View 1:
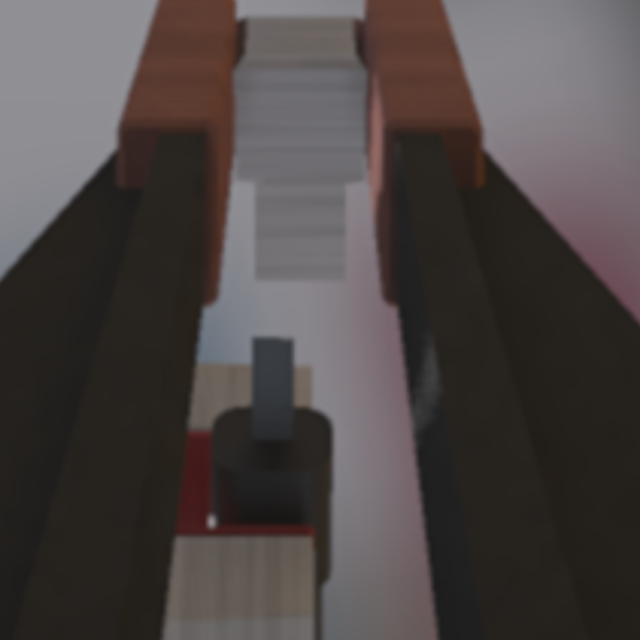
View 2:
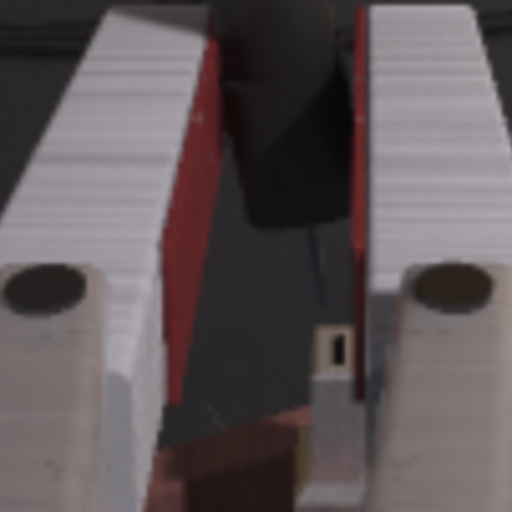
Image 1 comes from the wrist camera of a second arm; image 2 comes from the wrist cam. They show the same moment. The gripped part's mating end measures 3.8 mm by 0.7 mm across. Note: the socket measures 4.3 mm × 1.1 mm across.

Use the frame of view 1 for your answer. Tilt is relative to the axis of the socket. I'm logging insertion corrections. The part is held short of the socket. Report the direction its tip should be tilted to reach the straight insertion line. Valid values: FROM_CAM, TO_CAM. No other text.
TO_CAM
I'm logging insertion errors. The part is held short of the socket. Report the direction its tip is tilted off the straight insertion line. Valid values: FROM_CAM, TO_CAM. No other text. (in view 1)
FROM_CAM
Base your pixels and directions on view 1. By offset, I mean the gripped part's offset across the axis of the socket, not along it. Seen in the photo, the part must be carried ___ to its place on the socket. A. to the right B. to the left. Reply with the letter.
A
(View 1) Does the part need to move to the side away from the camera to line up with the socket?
Yes
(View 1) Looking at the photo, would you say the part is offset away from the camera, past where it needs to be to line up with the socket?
No
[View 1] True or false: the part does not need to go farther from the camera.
False
